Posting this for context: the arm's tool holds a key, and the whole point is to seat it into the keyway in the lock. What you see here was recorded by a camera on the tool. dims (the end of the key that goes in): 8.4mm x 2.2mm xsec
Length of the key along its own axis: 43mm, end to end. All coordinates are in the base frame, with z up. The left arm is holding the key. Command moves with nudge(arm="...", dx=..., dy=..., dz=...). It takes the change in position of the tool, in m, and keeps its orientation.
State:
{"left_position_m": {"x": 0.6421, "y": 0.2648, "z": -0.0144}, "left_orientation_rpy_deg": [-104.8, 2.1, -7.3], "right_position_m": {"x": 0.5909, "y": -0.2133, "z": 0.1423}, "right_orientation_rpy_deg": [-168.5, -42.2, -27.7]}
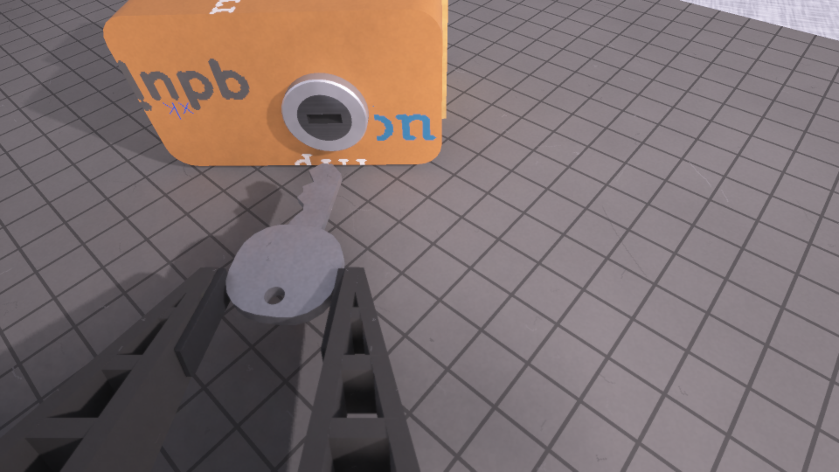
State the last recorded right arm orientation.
[-168.5, -42.2, -27.7]
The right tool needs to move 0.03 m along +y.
nudge(arm="right", dx=0.0000, dy=0.0300, dz=0.0000)
